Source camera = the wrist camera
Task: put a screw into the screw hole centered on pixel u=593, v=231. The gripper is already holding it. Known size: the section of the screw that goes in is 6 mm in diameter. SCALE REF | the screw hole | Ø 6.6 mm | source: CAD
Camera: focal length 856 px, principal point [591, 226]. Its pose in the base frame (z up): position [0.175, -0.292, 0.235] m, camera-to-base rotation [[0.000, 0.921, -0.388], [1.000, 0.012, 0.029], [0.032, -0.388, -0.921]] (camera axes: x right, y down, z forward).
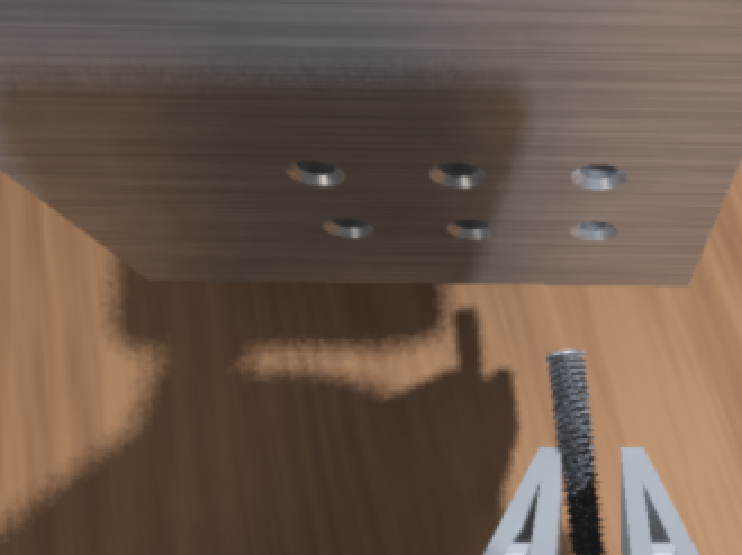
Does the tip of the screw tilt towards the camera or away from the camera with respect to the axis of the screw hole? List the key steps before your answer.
If it were straight, the screw would be seen about 76° from end-on
It's seen about 80° from end-on
Its back end leans 80 - 76 = 4° away from the camera, so its tip points towards the camera
=> towards

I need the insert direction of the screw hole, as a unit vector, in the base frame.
[-1.00, 0.00, 0.00]

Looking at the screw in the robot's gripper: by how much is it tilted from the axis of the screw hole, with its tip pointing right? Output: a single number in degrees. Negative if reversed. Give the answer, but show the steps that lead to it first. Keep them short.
Tip at [565, 353]
20 mm back along its center line: [581, 494]
If it were straight, that would be at [563, 495]
The difference has a component of 18.1 px right
At about 7.2 px/mm, that's 18.1 / 7.2 = 2.5 mm
Its back end leans asin(2.5 / 20) = 7° that way, so its tip points left
=> -7

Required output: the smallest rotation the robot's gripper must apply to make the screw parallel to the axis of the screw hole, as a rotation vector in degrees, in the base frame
[0, -4, -7]

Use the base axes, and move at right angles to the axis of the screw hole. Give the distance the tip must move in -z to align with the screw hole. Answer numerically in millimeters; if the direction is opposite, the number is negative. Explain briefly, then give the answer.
Move right ≈ 4.7 mm, along [0.00, 1.00, 0.02]
Move away from the camera ≈ 30.8 mm, along [0.00, 0.02, -1.00]
z: 4.7 × 0.02 + 30.8 × -1.0 = -30.7 mm
=> 30.7

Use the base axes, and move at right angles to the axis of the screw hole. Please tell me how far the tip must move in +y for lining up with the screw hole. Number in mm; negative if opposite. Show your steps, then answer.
Move right ≈ 4.7 mm, along [0.00, 1.00, 0.02]
Move away from the camera ≈ 30.8 mm, along [0.00, 0.02, -1.00]
y: 4.7 × 1.0 + 30.8 × 0.02 = 5.3 mm
=> 5.3

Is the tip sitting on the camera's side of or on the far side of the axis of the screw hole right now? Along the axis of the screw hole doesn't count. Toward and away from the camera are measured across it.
camera's side

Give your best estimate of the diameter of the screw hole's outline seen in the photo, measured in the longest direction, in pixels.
34 px

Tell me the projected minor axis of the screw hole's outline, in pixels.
13 px

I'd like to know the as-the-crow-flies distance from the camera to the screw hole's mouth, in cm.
16.7 cm

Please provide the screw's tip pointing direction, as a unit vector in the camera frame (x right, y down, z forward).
[-0.12, -0.94, 0.32]

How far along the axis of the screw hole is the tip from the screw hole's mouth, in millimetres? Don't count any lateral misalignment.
32.3 mm

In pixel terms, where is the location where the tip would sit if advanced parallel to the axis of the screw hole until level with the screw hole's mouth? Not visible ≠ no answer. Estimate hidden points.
[567, 158]
